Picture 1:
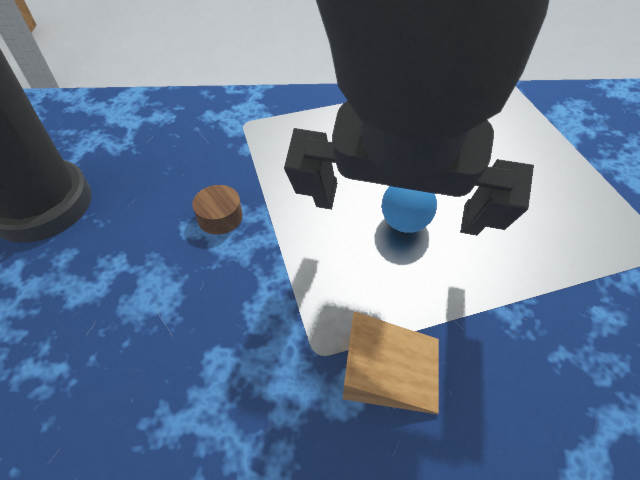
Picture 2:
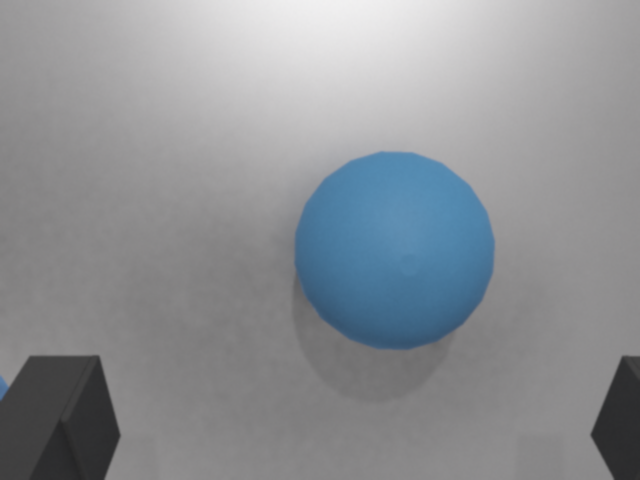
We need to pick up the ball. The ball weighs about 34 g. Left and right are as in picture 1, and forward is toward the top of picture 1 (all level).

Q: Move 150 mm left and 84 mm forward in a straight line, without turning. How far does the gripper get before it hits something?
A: All the way
